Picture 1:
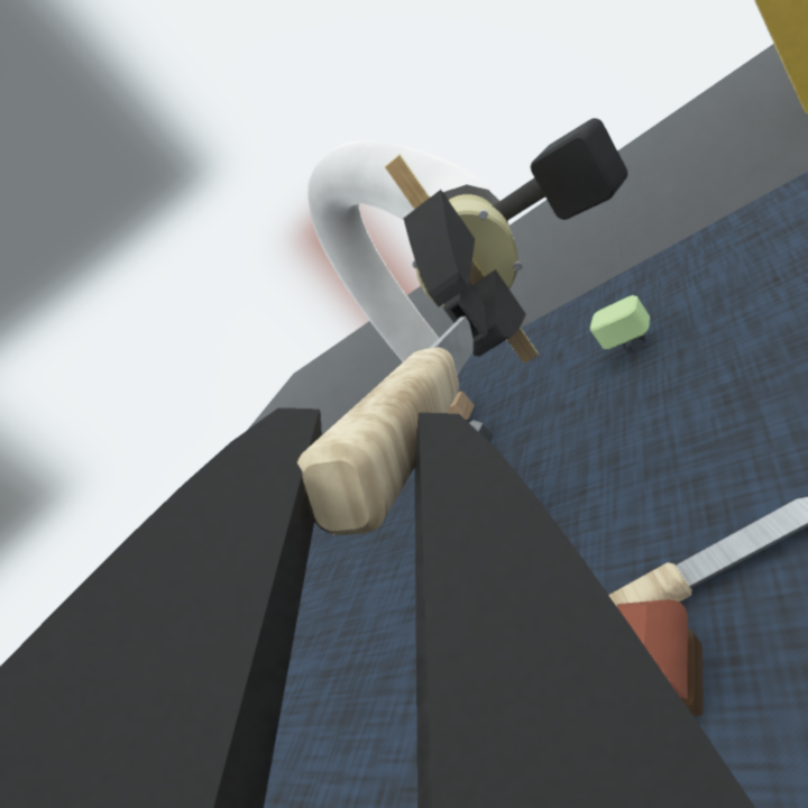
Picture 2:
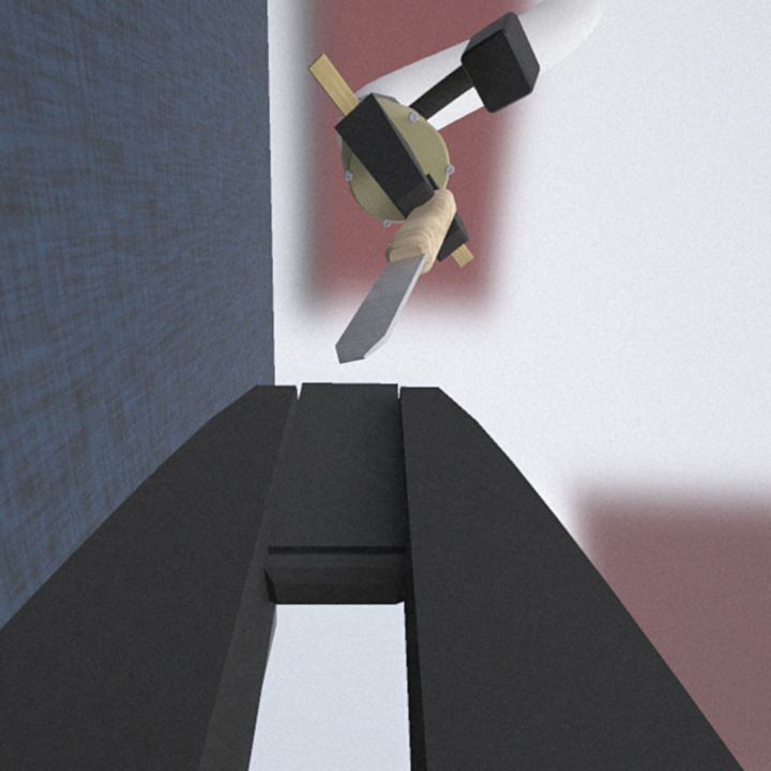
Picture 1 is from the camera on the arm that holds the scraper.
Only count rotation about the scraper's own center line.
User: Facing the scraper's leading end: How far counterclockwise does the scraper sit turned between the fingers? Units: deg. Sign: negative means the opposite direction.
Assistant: -17
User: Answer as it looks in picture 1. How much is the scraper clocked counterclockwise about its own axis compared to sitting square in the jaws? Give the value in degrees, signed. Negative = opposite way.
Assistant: 17
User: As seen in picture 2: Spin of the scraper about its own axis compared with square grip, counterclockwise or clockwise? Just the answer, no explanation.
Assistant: Clockwise
